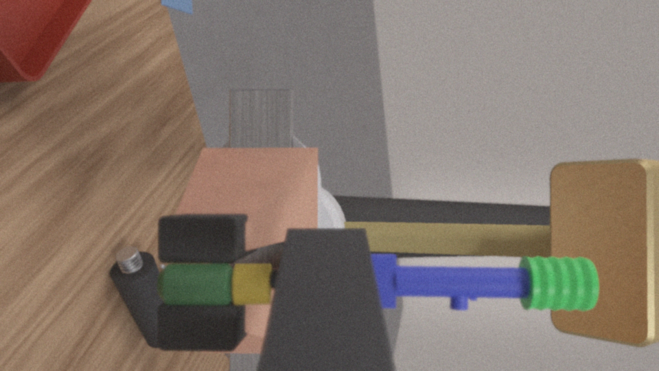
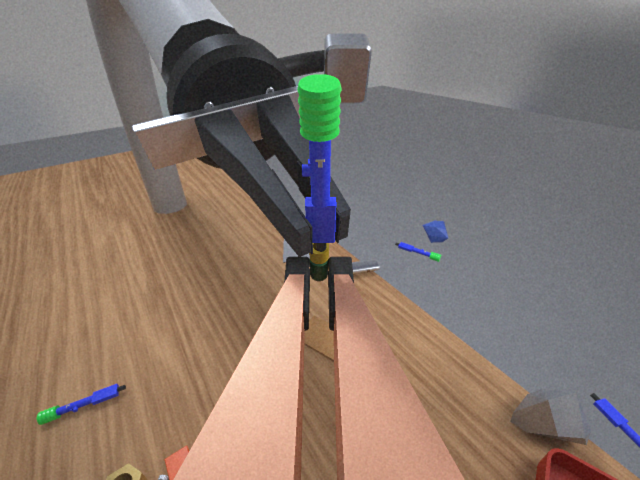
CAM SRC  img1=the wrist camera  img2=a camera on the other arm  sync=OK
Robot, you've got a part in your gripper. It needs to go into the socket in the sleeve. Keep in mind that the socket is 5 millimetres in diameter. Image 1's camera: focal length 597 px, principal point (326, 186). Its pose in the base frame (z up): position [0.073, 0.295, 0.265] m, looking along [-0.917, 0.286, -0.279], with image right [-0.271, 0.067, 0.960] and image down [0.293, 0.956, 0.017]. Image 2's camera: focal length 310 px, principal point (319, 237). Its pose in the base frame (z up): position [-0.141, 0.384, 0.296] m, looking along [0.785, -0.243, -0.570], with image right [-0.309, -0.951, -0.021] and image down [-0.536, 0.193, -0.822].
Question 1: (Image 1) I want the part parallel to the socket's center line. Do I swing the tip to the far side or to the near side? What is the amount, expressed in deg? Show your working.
Tip at (271, 279)
50 mm back along its center line: (499, 282)
If it were straight, that would be at (498, 279)
The difference has a component of 1.4 px to the near side
At about 1.3 px/mm, that's 1.4 / 1.3 = 1.1 mm
Its rear end leans asin(1.1 / 50) = 1° that way, so its tip points to the far side
Answer: 1 degree to the near side
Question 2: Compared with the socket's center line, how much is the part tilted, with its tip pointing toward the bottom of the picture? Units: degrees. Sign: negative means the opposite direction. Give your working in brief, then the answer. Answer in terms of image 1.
Tip at (271, 279)
50 mm back along its center line: (499, 282)
If it were straight, that would be at (498, 279)
The difference has a component of 3.6 px toward the bottom of the picture
At about 4.61 px/mm, that's 3.6 / 4.61 = 0.8 mm
Its rear end leans asin(0.8 / 50) = 1° that way, so its tip points toward the top of the picture
Answer: -1
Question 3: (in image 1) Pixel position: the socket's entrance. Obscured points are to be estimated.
(270, 284)
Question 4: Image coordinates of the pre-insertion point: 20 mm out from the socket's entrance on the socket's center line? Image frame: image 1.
(361, 284)
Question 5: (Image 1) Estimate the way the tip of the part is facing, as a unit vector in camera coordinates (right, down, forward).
[-1.00, -0.01, 0.02]
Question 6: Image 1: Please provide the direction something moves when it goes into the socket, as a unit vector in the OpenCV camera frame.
[-1.00, 0.00, 0.00]
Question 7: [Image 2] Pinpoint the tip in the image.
(321, 248)
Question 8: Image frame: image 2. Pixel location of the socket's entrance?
(319, 246)
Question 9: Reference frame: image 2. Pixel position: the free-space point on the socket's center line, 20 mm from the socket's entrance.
(319, 214)
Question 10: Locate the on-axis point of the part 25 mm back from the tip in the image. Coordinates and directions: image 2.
(320, 205)
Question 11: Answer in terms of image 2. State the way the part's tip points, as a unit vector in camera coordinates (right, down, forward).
[0.01, 0.65, 0.76]
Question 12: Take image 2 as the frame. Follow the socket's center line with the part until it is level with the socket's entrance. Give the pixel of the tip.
(321, 248)
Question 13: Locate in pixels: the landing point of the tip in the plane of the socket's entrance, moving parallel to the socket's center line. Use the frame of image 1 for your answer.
(270, 279)
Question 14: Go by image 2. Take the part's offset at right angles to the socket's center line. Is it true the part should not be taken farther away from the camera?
No
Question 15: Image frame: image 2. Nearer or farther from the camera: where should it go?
farther
